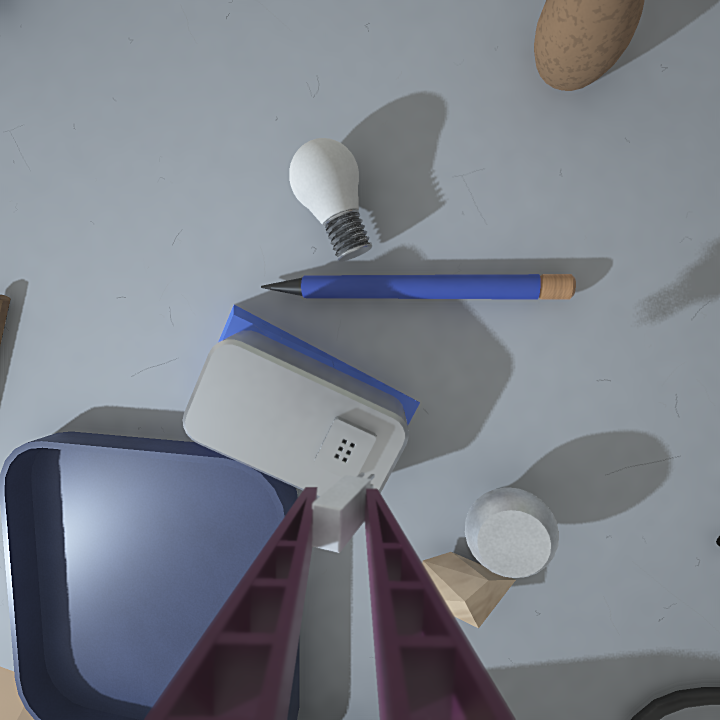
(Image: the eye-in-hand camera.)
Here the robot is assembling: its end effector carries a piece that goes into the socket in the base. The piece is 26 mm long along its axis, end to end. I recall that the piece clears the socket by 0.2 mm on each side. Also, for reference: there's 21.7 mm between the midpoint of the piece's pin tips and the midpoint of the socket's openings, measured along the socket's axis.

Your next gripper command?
Tilt the piece's tail end 17.8 deg to the right and 6.9 deg away from the viewer, pivoting on its tip. Roll it 23.3 deg clockwise, as seen from its tail end. Shift the piece 7 mm to the left and 1 mm away from the viewer. Then guide it straight in.
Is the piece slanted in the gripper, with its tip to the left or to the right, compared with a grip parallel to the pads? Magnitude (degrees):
right, 20.3 deg
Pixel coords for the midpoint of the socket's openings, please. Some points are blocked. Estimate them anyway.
(344, 451)
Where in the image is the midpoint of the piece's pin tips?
(367, 484)
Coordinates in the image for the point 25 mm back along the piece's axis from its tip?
(327, 526)
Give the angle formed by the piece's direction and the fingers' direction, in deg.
20.3 deg
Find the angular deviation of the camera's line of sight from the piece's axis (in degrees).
25.7 deg
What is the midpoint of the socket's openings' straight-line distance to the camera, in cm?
13.6 cm
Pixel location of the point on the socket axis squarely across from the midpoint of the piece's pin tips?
(339, 486)
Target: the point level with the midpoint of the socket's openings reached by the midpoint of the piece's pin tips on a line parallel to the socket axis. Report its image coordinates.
(368, 449)
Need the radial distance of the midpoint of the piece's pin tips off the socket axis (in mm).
7 mm
